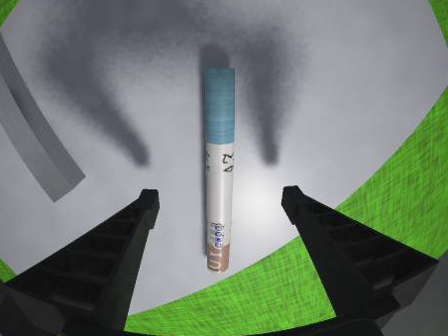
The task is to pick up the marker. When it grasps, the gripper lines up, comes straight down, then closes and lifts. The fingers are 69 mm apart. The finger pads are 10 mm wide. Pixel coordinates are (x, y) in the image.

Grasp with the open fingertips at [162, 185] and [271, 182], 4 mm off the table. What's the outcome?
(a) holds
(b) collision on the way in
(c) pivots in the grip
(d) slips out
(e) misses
a
